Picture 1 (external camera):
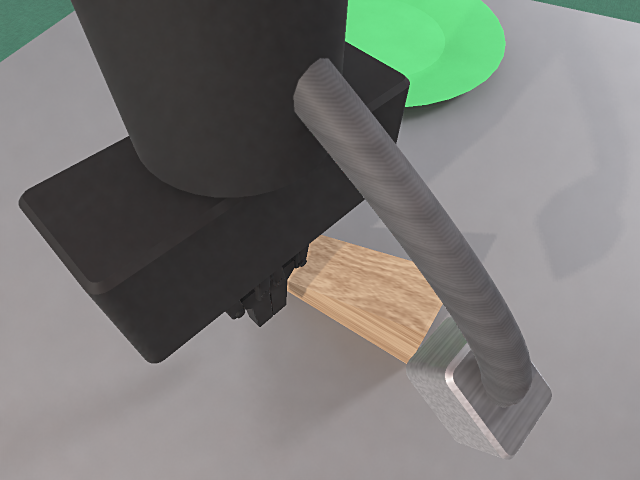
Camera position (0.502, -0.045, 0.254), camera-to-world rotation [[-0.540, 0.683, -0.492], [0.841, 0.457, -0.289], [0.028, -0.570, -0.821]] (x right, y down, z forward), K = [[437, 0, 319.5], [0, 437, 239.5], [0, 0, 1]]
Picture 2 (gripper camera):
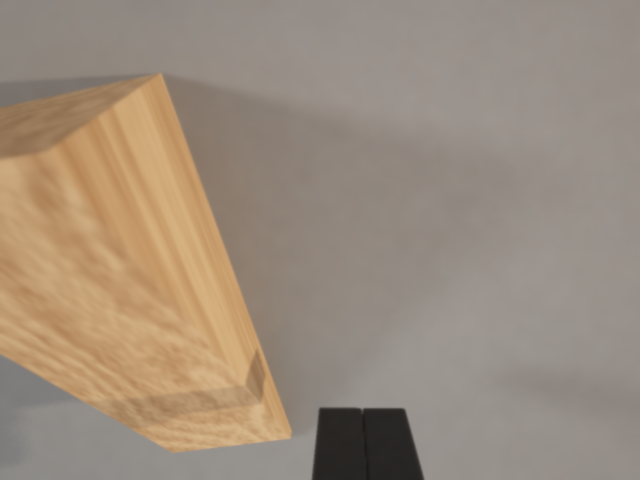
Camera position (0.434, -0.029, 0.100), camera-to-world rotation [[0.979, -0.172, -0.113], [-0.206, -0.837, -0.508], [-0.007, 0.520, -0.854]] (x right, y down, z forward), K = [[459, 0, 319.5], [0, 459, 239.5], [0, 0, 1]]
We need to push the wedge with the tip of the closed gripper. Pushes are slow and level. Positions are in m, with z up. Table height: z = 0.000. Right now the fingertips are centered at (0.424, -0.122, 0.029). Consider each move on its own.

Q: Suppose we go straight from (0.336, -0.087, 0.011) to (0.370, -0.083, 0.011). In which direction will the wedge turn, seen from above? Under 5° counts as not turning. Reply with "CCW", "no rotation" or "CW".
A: no rotation

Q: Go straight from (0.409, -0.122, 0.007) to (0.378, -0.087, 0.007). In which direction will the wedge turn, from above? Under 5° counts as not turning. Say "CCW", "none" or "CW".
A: CW

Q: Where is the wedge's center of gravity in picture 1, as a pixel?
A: (367, 291)

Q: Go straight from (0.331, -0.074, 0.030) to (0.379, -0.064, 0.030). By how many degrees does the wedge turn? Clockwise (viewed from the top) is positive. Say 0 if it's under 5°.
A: 29

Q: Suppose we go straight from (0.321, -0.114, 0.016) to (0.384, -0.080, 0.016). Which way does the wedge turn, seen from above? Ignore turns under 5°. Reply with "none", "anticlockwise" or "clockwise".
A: anticlockwise

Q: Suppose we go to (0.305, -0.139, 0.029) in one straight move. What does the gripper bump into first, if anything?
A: Nothing
